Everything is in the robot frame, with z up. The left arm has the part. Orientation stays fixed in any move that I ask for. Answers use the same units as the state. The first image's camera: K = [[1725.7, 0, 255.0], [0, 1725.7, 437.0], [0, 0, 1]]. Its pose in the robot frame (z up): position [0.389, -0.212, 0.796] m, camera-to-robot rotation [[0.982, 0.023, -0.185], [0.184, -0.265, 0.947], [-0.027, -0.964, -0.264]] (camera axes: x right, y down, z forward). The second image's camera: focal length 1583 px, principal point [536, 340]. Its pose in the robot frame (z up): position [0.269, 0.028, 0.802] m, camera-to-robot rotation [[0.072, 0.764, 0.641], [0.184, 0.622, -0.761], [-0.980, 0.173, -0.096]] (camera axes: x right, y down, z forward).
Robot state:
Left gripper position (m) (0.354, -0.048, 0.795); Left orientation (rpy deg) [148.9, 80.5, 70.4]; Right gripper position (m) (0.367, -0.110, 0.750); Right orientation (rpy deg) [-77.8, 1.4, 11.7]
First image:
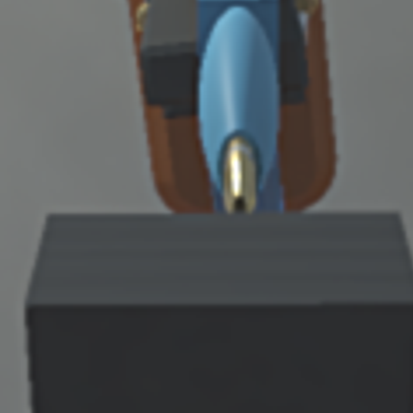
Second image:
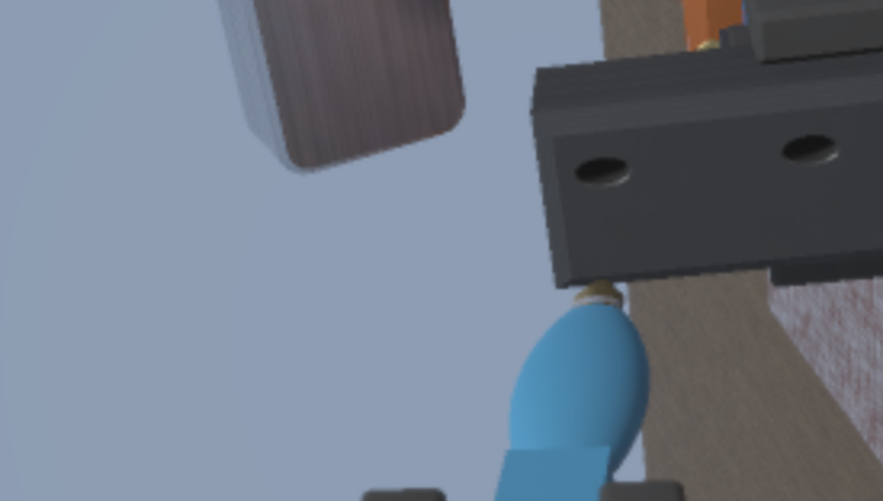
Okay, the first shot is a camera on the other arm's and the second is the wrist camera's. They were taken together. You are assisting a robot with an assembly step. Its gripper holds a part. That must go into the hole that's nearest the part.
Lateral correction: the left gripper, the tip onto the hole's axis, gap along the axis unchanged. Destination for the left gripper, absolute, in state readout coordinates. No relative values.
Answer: (0.349, -0.049, 0.795)
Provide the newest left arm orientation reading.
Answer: [148.9, 80.5, 70.4]
